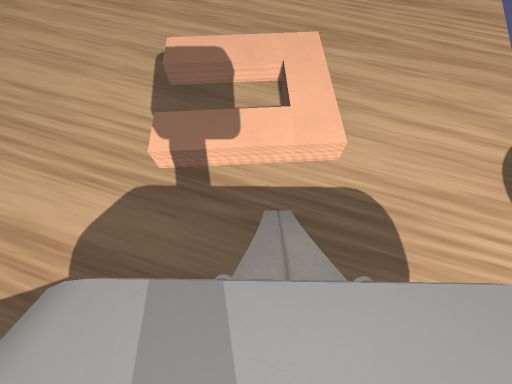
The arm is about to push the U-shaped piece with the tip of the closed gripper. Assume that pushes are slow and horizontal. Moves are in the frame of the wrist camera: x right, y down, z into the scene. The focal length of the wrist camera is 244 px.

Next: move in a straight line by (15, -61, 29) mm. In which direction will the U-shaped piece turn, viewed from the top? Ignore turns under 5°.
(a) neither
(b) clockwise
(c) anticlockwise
c
